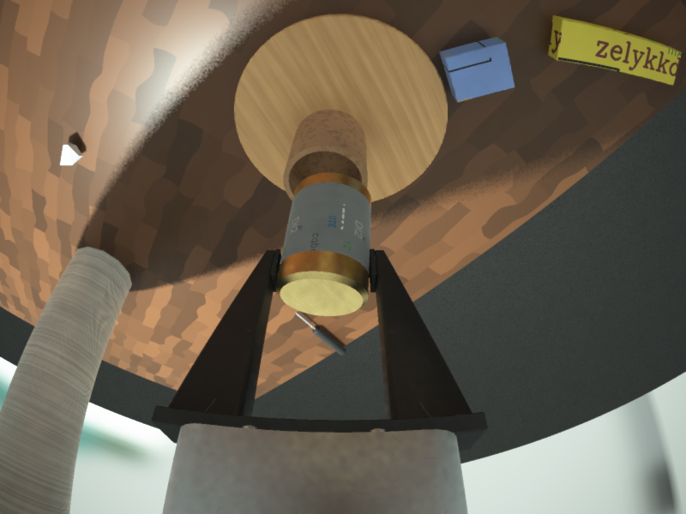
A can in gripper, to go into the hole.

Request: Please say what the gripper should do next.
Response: Tilt the can's tail end 10° toward the viewer, pivoting on its leading end. Move the can 0.0046 m to the left and 0.0036 m away from the viewer. Then slide it straight in.
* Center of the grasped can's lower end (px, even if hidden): (332, 197)
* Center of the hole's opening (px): (325, 182)
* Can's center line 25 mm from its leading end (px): (328, 238)
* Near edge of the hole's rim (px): (328, 151)
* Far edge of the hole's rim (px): (322, 210)
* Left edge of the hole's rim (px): (288, 179)
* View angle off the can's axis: 48°
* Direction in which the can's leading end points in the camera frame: [0.07, -0.84, 0.54]
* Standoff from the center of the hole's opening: 0.0169 m
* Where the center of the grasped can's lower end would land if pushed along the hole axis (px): (334, 178)
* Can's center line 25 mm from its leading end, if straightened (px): (330, 232)
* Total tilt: 11°
